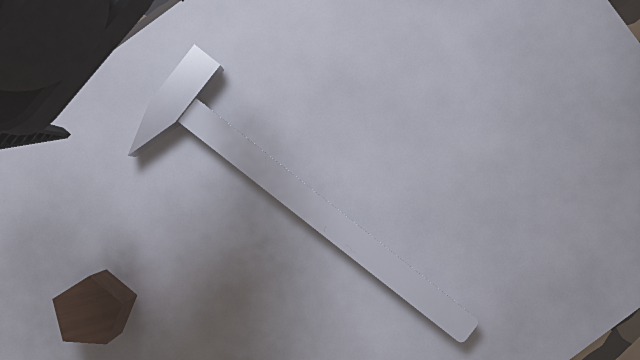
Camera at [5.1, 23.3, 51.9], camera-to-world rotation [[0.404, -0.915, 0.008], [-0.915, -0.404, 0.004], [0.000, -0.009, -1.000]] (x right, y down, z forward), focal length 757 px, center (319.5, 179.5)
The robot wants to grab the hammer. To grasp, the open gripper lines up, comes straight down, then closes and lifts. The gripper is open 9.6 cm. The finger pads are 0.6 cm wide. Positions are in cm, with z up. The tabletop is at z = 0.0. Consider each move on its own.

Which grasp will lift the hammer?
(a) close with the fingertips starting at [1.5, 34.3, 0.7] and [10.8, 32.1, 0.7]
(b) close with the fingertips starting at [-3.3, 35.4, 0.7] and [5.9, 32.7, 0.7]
(a)
